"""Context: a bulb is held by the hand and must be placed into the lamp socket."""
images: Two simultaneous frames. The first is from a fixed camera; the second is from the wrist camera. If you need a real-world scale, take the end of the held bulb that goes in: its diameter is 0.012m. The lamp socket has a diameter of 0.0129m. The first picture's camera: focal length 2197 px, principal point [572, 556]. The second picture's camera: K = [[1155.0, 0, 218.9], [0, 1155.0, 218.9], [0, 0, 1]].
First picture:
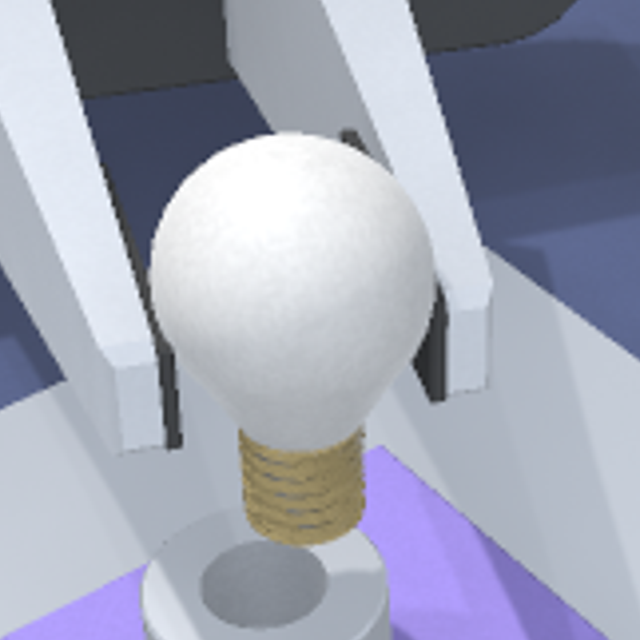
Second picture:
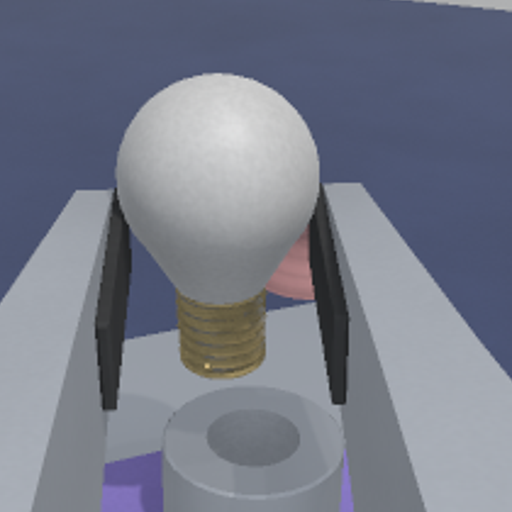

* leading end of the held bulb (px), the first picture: [305, 509]
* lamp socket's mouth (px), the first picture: [264, 583]
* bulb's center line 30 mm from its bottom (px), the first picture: [292, 249]
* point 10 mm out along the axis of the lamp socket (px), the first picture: [256, 510]
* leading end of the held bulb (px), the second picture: [222, 355]
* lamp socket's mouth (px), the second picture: [253, 436]
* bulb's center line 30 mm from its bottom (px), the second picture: [217, 153]
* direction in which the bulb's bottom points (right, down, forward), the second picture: [0.02, 0.88, 0.47]
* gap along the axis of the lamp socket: 11 mm
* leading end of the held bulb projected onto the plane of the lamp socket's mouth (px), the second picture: [221, 424]
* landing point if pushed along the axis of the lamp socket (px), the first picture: [312, 592]

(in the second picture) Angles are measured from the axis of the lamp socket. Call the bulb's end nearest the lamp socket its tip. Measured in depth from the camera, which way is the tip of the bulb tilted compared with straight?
Away from the camera

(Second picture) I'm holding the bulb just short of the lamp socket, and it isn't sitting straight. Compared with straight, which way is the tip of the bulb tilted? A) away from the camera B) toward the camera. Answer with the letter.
A

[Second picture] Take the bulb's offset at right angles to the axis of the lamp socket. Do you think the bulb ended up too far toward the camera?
No

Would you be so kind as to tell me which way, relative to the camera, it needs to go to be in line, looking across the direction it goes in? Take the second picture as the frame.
Toward the camera

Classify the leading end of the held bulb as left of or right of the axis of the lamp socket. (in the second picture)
left

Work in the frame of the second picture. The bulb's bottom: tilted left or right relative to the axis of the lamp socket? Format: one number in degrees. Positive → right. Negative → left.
2

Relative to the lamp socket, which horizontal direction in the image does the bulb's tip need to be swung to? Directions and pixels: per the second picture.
Left

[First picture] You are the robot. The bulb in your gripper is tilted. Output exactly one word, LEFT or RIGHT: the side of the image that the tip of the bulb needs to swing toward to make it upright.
RIGHT

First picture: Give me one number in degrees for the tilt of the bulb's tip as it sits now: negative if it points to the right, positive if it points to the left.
+2°

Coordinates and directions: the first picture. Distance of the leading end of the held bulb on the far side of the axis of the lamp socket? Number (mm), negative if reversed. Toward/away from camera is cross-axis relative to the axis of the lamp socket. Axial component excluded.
-2

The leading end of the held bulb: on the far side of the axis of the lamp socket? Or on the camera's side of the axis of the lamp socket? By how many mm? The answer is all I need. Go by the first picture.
camera's side, 2 mm
